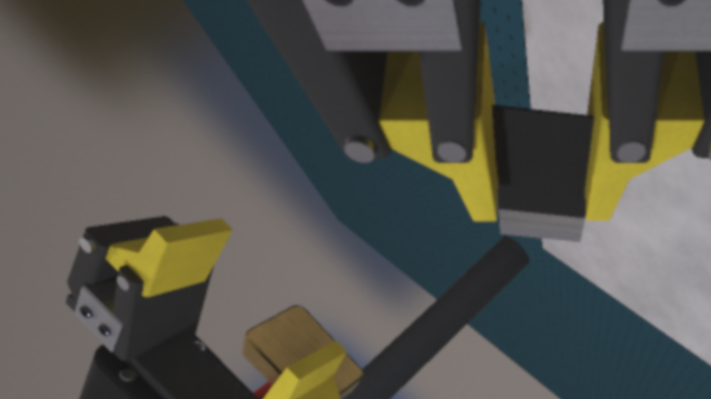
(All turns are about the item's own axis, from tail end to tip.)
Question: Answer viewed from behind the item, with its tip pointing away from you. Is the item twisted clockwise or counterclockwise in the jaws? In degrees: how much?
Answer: Clockwise, 6 degrees

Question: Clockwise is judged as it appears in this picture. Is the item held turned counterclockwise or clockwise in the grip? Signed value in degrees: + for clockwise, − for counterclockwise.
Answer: 6

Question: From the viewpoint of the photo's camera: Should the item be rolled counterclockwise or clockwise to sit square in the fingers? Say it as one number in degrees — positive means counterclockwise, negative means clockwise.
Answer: 6

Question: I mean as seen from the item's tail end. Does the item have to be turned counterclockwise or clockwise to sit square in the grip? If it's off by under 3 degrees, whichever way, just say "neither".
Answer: Counterclockwise
